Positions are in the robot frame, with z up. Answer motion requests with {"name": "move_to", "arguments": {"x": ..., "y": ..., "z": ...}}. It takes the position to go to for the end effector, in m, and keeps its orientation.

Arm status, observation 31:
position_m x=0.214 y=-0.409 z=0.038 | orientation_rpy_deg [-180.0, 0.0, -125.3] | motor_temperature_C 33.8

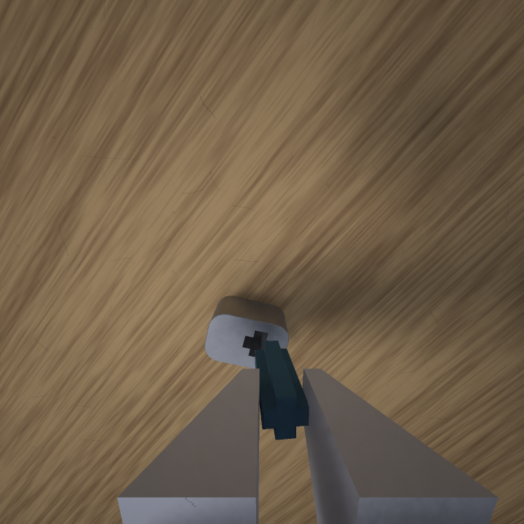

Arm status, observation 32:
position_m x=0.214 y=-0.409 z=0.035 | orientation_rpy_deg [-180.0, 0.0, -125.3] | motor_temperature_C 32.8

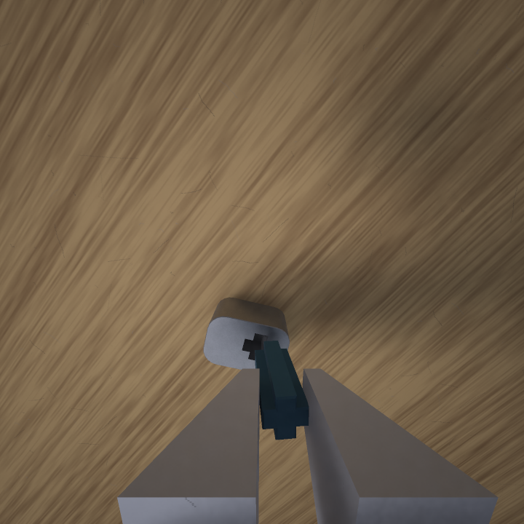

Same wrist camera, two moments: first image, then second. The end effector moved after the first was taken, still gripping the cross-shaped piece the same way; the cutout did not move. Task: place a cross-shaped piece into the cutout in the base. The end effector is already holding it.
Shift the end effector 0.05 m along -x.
{"name": "move_to", "arguments": {"x": 0.164, "y": -0.409, "z": 0.035}}
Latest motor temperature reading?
32.8 C
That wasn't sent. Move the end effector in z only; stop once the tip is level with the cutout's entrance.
{"name": "move_to", "arguments": {"x": 0.214, "y": -0.409, "z": 0.027}}
